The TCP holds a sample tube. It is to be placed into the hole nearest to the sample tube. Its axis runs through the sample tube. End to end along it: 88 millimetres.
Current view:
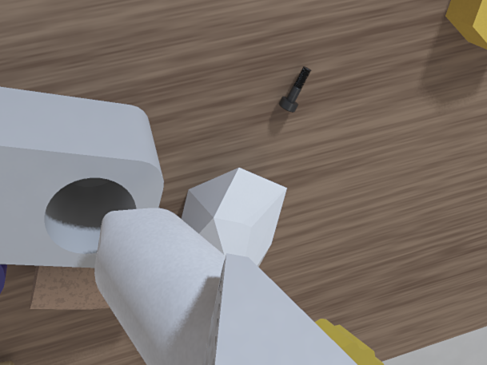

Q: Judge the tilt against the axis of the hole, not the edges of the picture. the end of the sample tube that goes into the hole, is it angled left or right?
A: left
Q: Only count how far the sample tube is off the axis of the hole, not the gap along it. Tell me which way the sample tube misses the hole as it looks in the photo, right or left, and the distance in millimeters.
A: Right, 6.2 millimeters
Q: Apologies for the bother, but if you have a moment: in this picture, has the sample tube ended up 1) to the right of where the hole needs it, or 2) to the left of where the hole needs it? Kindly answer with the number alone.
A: 1
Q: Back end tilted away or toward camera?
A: toward
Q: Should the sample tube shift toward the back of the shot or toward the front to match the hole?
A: Toward the back
